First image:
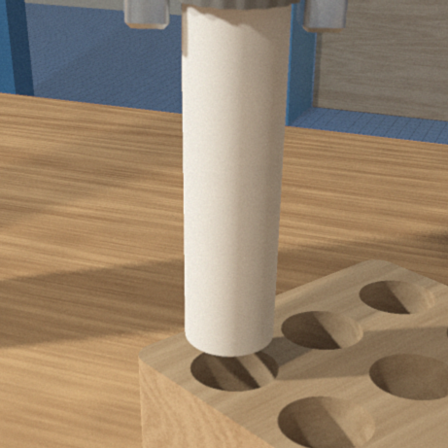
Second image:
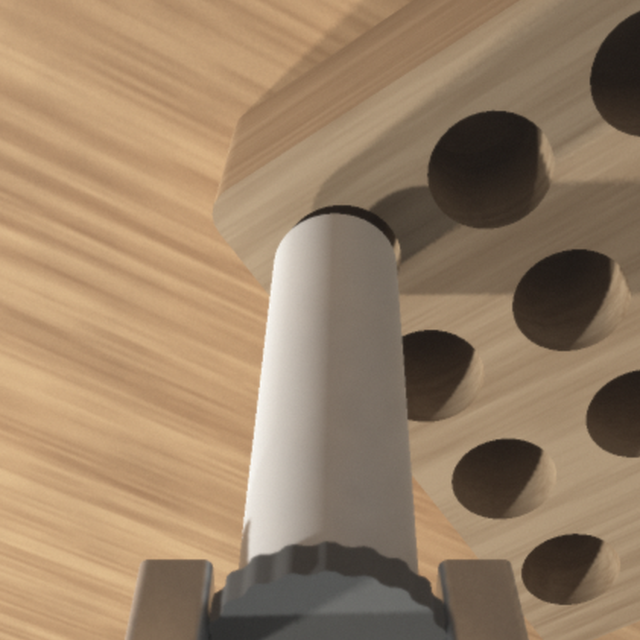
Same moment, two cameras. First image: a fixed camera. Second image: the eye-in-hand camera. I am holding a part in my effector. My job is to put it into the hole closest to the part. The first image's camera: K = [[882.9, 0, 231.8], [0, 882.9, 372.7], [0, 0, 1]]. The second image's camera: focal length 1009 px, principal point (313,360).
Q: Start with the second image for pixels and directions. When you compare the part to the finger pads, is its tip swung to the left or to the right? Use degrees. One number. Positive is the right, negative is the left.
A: 2

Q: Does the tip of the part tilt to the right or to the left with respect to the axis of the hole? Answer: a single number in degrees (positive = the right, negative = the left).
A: 0

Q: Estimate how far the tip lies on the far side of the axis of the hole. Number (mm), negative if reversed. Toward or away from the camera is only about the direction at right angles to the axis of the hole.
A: -3.7

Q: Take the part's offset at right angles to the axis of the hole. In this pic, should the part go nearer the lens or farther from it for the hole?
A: Farther

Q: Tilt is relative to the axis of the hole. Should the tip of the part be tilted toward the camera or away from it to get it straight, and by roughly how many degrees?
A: Away from the camera, 4°
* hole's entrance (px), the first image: (234,367)
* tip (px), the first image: (229,334)
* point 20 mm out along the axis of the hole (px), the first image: (235,312)
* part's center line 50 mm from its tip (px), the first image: (232,187)
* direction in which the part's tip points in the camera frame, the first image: [-0.02, 0.82, 0.57]
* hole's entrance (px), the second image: (341,259)
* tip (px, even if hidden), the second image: (335,265)
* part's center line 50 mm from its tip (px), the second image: (332,402)
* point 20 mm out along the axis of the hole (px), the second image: (341,300)
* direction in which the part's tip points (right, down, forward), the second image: [0.03, -0.60, 0.80]
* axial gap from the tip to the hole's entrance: 10.3 mm
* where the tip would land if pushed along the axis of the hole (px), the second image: (335,245)
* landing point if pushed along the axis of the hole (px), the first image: (228,362)
